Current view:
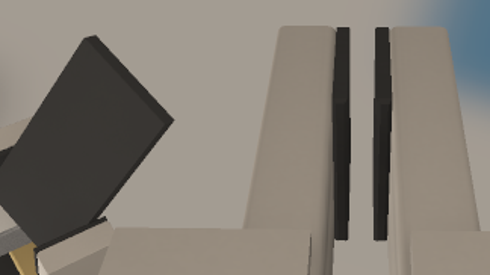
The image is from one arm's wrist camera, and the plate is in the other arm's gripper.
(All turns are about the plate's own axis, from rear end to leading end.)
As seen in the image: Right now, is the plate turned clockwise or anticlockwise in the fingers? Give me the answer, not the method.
anticlockwise
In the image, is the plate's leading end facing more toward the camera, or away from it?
toward
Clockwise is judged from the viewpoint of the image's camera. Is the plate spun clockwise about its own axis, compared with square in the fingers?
no
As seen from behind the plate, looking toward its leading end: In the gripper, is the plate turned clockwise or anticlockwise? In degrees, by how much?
clockwise, 15°
